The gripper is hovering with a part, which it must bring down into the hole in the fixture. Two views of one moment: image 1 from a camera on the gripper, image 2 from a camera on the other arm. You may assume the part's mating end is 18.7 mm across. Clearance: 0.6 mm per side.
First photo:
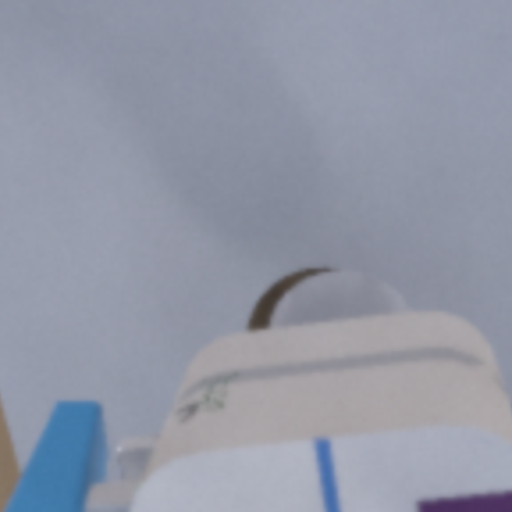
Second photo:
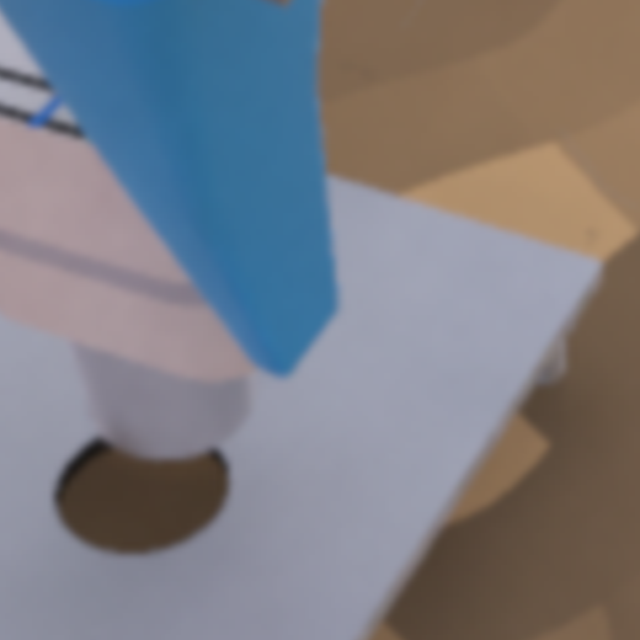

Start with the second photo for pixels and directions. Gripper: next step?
Swing the part's tail end 2° right, pivoting on its tip. Move the part 5.3 mm left and 1.5 mm toward the camera. Then push it straight in.
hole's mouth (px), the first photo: (321, 339)
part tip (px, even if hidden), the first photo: (342, 338)
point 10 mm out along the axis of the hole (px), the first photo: (322, 370)
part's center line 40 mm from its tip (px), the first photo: (336, 503)
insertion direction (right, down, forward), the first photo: [0.00, -0.49, 0.87]
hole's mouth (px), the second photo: (142, 486)
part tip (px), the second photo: (175, 400)
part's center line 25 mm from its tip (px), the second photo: (135, 230)
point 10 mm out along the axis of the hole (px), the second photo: (130, 427)
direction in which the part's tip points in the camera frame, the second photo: [0.04, 0.68, 0.73]
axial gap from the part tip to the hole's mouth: 11.3 mm
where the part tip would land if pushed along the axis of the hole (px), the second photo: (187, 468)
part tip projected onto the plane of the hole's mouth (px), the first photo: (340, 304)
